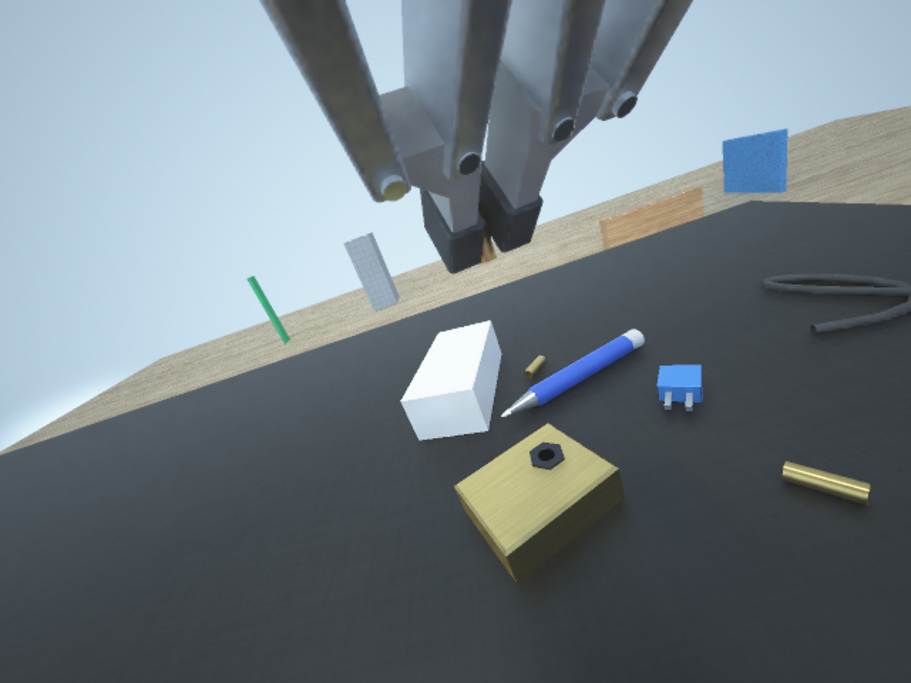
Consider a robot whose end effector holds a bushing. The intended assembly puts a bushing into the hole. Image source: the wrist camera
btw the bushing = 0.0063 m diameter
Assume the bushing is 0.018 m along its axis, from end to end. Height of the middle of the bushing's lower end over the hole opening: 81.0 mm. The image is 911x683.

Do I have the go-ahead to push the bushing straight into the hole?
Yes. It's lined up and straight, so push it straight in.

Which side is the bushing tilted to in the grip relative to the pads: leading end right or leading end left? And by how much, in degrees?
Hard to tell from this view: somewhere between 24° left and 4° right. A closer look or another angle would help.
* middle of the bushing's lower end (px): (487, 260)
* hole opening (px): (546, 454)
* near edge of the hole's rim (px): (548, 460)
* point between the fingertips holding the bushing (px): (477, 233)
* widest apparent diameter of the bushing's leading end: 20 px
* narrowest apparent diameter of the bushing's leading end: 4 px
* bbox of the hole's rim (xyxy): [538, 448, 554, 460]
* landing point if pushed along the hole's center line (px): (546, 454)
